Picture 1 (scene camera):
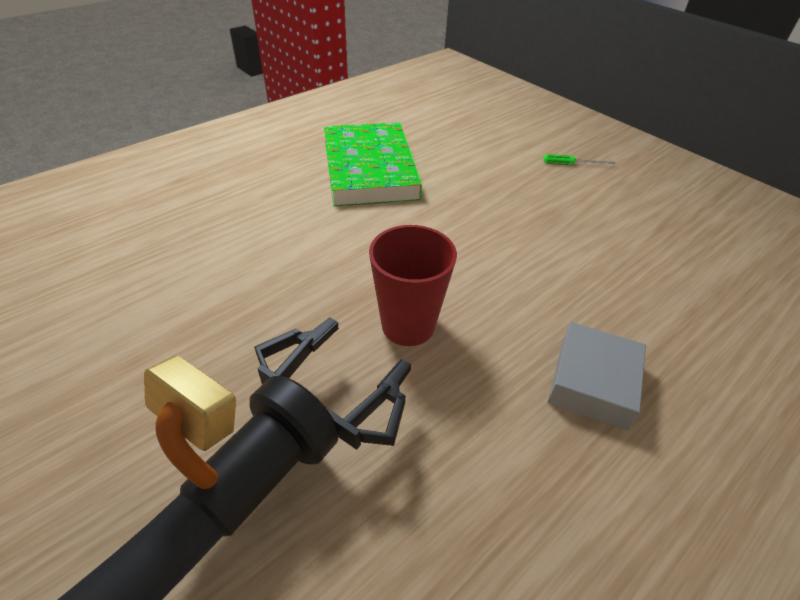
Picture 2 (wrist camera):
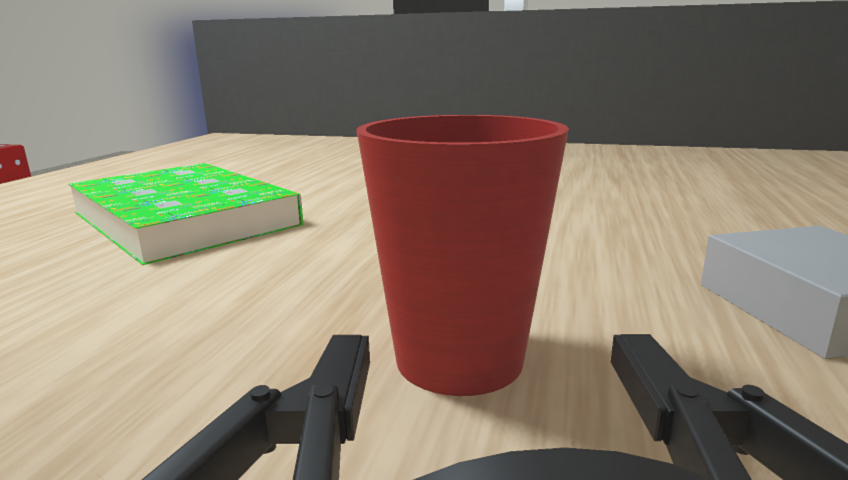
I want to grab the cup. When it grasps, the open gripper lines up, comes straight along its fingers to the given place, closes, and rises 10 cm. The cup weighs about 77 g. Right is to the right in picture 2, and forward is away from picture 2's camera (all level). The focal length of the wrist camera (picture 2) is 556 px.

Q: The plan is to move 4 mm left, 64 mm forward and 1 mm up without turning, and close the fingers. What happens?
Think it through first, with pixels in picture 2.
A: Open fingertips: (373, 264) and (549, 263)
Their height above the table: 51 mm
Way in: clear.
The fingers overlap it by 23 mm from their tips.
Width at the pads: 64 mm
Once gripped, the pads press on it about 20° from head-on.
Weight: about 77 g
Center of mass: (460, 256)
The pads can hold that.
Answer: It's held firmly, and lifts cleanly.

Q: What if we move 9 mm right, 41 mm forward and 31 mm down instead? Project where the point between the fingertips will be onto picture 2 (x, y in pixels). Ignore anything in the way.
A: (499, 364)

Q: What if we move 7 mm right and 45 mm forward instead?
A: (495, 285)

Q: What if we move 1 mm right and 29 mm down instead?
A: (490, 431)

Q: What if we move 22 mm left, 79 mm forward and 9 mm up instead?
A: (417, 235)

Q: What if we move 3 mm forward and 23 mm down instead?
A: (487, 408)

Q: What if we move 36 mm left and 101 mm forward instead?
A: (388, 238)

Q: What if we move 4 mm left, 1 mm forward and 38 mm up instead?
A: (476, 222)

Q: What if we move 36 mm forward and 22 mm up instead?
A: (479, 238)
